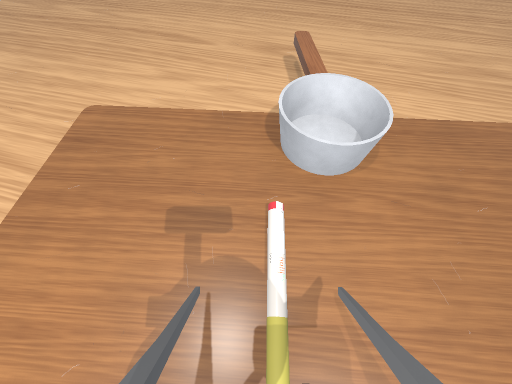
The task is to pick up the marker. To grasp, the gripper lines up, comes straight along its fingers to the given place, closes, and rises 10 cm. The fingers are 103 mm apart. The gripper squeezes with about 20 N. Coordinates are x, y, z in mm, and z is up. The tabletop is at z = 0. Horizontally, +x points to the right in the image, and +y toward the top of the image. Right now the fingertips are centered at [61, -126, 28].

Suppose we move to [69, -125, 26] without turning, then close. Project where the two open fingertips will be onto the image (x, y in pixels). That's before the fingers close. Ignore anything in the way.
[211, 289] and [347, 289]

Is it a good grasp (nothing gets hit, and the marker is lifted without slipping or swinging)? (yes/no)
no
